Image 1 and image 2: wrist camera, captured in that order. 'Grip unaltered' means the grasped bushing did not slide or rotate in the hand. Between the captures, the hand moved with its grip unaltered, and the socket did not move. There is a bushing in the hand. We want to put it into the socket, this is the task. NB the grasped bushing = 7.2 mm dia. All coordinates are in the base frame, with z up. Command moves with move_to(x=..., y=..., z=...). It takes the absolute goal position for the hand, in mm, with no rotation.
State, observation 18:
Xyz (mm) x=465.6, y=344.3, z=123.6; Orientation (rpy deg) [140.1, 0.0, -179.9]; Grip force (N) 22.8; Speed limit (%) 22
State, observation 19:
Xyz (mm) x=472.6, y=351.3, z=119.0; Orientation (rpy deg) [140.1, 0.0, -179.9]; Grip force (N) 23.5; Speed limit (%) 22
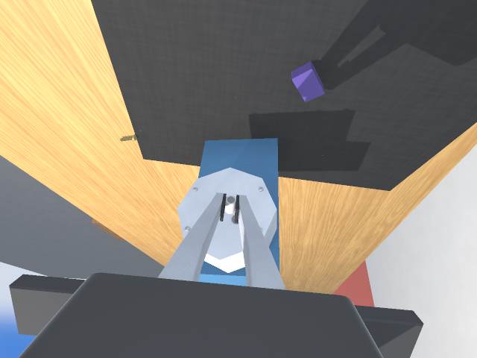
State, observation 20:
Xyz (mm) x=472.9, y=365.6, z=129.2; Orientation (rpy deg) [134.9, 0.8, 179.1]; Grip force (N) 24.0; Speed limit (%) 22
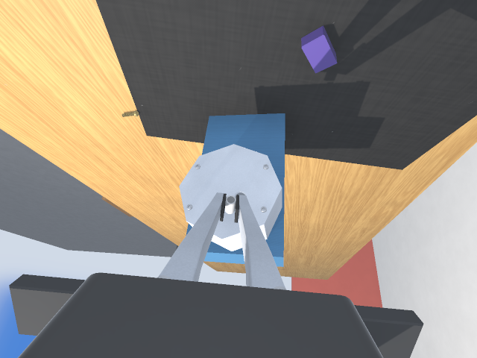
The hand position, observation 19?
x=472.6, y=351.3, z=119.0
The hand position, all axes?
x=472.9, y=365.6, z=129.2
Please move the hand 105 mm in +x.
move_to(x=577.9, y=365.6, z=129.2)
